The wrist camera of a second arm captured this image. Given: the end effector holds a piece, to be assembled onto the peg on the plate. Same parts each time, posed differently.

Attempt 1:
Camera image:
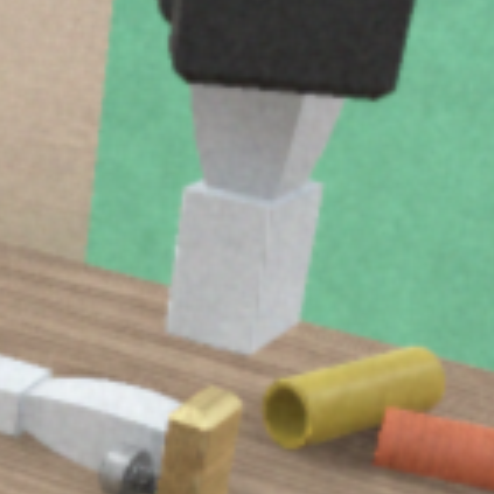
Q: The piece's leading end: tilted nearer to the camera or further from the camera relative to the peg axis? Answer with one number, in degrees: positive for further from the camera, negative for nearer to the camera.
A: -2
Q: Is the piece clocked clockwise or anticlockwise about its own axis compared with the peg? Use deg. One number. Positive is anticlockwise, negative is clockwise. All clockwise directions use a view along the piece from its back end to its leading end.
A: 1
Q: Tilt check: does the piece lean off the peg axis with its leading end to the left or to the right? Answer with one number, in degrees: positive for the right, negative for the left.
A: 1
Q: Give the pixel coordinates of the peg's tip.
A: [207, 398]

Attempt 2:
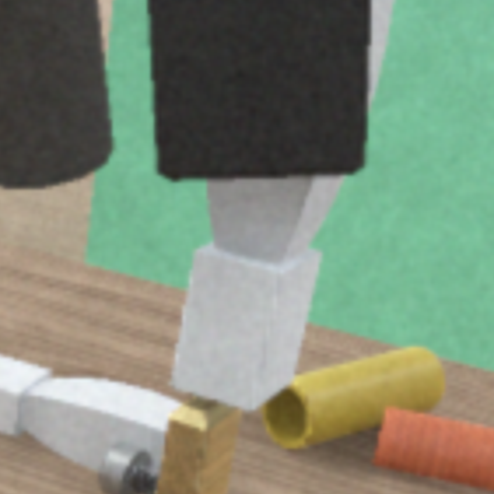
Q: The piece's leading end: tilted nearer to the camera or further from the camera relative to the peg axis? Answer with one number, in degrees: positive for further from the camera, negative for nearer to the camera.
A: -5
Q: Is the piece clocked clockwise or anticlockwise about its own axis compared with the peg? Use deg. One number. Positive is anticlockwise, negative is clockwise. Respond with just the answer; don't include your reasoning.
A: 4
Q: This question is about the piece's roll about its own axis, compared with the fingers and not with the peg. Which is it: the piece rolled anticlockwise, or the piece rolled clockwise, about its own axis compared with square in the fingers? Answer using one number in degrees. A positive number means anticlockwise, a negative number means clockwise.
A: -18
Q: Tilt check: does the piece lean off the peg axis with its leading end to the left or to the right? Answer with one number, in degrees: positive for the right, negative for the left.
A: -2
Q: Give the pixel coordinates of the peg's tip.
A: [207, 398]
